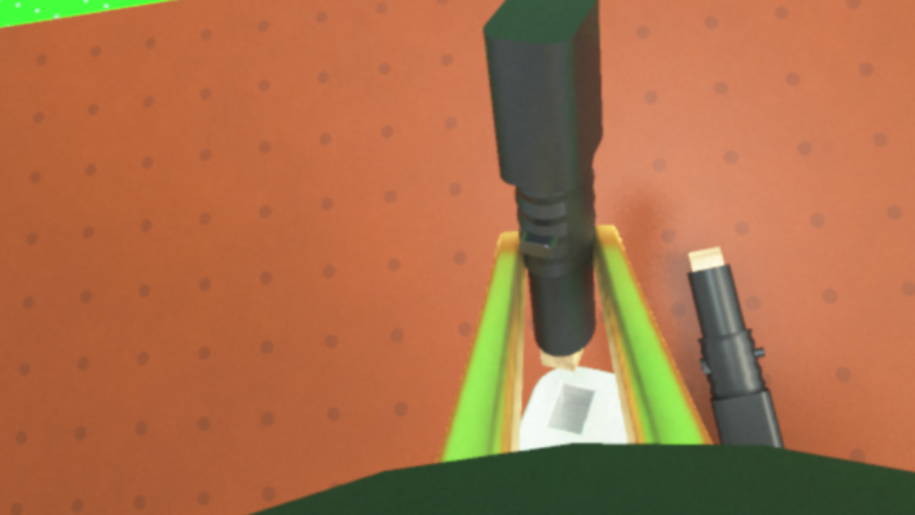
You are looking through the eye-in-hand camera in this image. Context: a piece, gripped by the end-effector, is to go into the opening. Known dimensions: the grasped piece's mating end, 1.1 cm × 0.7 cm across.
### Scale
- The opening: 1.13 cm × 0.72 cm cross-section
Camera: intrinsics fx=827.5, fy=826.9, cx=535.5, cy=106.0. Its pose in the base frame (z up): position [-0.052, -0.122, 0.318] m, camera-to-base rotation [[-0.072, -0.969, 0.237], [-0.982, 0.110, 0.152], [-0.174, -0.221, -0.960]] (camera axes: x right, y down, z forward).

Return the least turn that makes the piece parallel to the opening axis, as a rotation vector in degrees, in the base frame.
[0, 0, 0]
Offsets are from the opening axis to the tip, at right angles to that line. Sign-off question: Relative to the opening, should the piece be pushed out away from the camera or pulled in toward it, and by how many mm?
In toward the camera, 3.6 mm
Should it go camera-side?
Yes.
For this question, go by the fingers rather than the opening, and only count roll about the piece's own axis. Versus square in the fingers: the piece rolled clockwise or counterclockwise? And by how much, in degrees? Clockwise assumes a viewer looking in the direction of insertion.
Clockwise, 20.8 degrees
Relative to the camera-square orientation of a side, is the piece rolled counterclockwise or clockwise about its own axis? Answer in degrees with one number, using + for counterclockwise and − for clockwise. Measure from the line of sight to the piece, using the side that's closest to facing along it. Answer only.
-20.7
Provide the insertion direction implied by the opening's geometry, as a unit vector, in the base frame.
[-0.69, 0.11, -0.71]
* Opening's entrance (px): [571, 406]
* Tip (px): [566, 348]
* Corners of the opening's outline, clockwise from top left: [562, 381], [594, 389], [580, 433], [546, 424]
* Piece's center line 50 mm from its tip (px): [552, 151]
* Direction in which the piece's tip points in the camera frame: [0.07, 0.84, 0.54]
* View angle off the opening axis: 37.3 degrees
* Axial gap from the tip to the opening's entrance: 13.7 mm
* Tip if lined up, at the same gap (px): [568, 362]
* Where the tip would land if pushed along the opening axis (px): [569, 392]
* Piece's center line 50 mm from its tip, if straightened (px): [552, 151]
